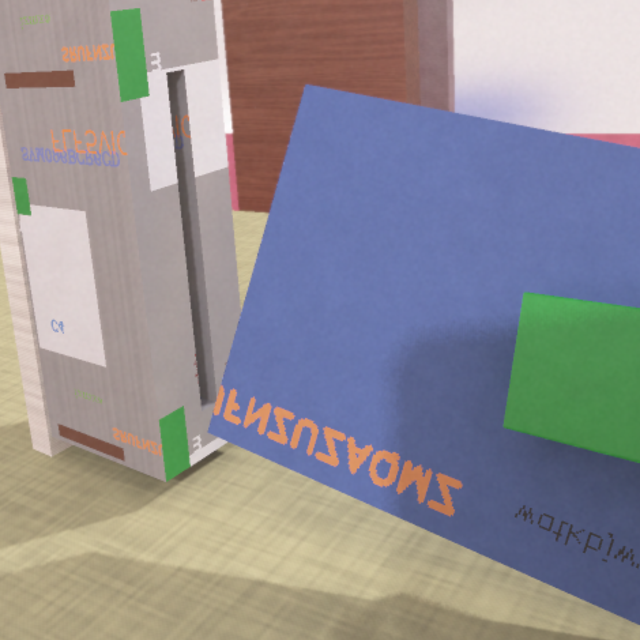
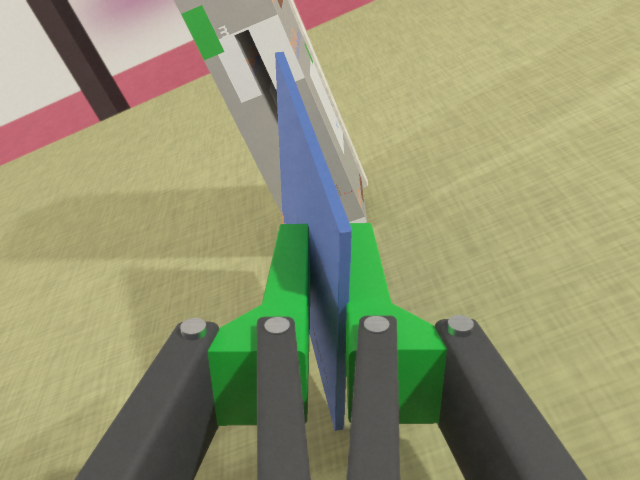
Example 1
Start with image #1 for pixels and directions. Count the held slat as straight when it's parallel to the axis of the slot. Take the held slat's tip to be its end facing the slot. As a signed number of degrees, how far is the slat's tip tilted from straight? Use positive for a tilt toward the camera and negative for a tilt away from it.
+12°
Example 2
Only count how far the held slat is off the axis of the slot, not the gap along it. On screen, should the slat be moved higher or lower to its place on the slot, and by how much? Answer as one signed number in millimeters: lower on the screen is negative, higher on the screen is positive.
+0.8 mm
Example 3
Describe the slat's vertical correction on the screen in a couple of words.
Move it up
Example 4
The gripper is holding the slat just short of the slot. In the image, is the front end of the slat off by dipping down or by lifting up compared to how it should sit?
up
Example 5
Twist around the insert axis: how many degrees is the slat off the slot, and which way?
21°, clockwise
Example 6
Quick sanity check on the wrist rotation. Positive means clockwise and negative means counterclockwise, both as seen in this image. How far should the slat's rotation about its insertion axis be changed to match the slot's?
-21°
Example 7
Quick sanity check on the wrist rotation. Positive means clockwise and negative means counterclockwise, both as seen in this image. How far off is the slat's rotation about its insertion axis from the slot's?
21°
